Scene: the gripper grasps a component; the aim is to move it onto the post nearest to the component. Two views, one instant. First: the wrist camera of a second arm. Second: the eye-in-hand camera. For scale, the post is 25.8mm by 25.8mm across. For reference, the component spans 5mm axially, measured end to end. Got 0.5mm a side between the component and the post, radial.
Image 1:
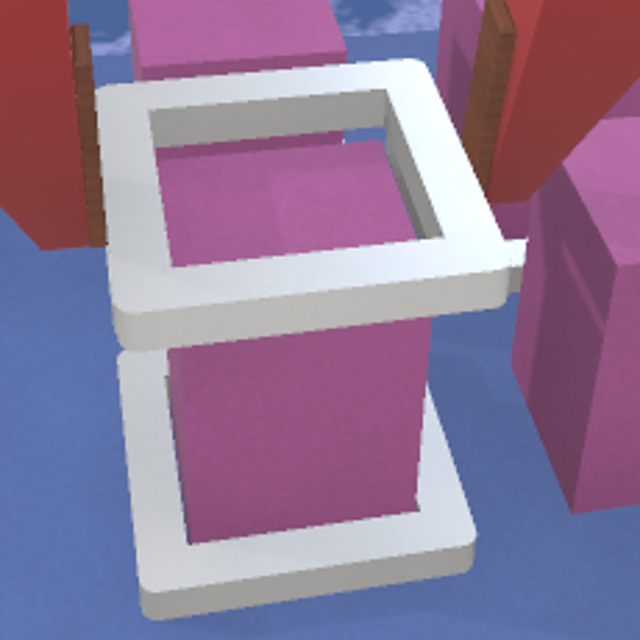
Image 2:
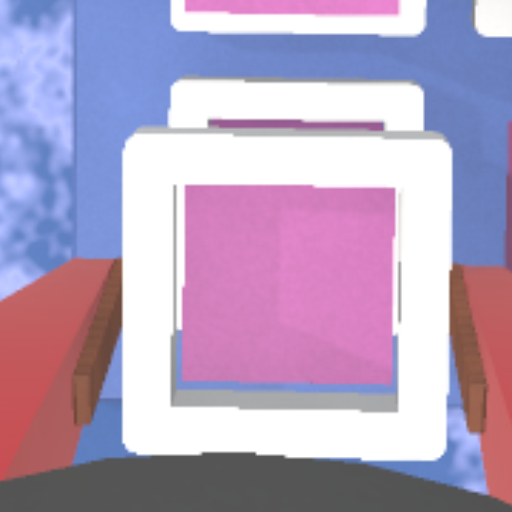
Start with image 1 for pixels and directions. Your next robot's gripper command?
It's lined up and straight, so slide it straight on.
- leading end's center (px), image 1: (288, 209)
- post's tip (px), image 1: (288, 220)
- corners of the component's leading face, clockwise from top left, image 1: (96, 124), (420, 94), (511, 308), (119, 357)
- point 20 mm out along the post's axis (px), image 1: (289, 62)
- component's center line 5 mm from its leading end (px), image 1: (288, 172)
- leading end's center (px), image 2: (287, 283)
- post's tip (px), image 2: (288, 279)
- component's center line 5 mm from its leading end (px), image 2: (286, 297)
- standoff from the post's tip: 1.5 mm
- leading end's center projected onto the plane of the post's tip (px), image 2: (288, 279)
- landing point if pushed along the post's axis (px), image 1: (288, 220)
